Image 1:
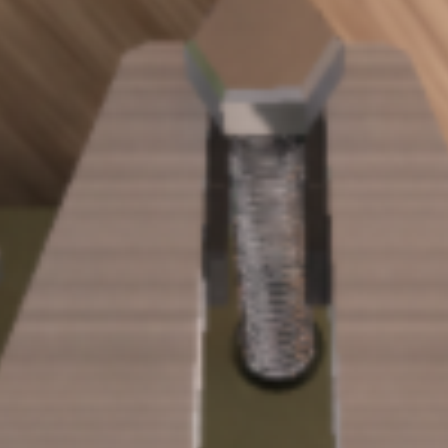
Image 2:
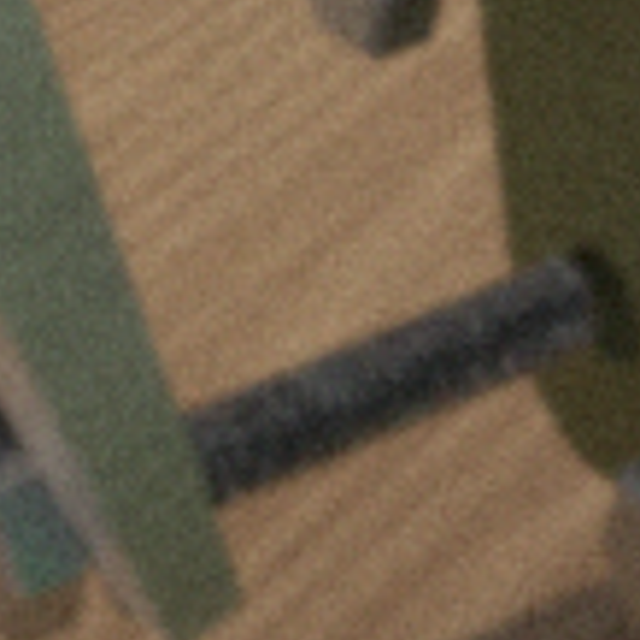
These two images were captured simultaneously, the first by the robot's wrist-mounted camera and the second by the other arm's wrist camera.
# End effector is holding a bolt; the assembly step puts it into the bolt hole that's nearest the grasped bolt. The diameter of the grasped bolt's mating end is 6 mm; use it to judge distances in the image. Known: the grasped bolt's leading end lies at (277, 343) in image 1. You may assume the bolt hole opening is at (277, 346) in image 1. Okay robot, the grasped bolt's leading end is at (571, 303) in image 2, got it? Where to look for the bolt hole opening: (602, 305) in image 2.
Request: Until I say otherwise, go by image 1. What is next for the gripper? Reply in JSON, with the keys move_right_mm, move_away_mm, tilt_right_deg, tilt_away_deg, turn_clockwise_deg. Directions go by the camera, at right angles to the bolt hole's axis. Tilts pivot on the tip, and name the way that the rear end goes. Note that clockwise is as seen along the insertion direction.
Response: {"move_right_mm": 0.0, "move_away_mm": 0.8, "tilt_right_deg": 2, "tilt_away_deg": -1, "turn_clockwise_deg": 0}
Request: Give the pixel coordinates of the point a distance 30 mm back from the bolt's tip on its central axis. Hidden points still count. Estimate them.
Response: (266, 109)
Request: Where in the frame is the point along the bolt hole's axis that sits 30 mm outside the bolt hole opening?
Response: (278, 123)
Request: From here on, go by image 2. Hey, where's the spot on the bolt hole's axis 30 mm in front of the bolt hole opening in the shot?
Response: (129, 489)
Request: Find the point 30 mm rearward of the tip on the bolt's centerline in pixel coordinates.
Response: (102, 504)
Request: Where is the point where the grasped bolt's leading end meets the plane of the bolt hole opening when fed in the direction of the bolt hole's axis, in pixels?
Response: (600, 292)
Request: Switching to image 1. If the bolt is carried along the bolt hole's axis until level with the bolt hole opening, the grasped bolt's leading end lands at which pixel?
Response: (277, 356)
